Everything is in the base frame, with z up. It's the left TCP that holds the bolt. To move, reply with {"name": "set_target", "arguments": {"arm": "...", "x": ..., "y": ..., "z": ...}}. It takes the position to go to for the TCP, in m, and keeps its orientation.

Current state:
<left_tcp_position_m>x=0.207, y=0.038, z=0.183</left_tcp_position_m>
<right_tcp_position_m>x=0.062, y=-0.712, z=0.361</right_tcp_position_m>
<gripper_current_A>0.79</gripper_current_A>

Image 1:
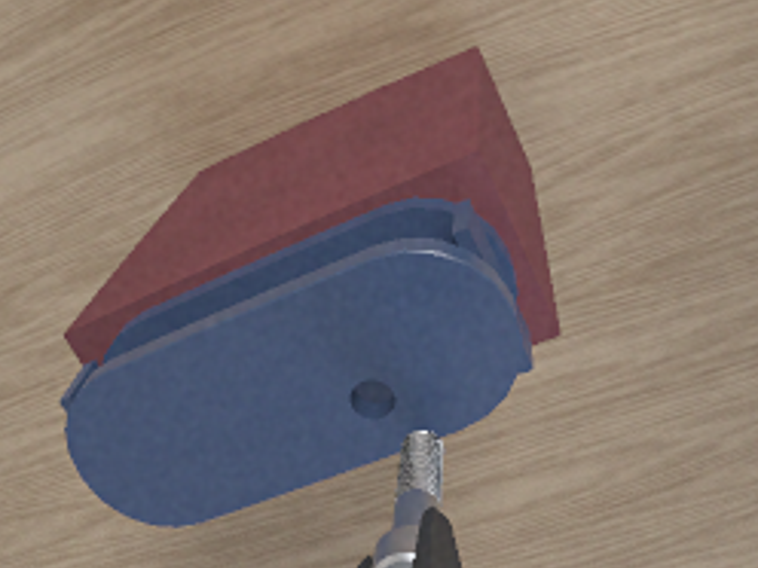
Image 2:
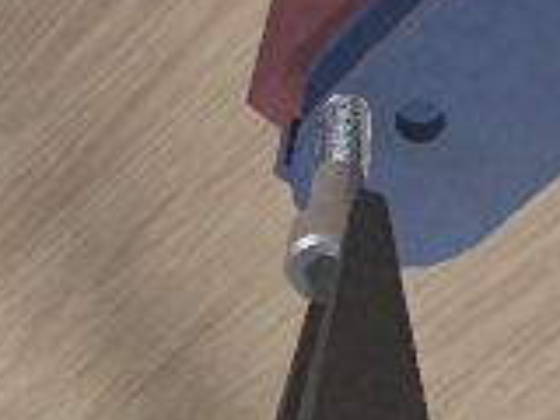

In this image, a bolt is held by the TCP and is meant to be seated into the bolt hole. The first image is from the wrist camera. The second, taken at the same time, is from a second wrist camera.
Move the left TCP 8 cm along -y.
{"name": "set_target", "arguments": {"arm": "left", "x": 0.207, "y": -0.042, "z": 0.183}}
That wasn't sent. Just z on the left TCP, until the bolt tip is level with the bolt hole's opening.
{"name": "set_target", "arguments": {"arm": "left", "x": 0.207, "y": 0.038, "z": 0.180}}
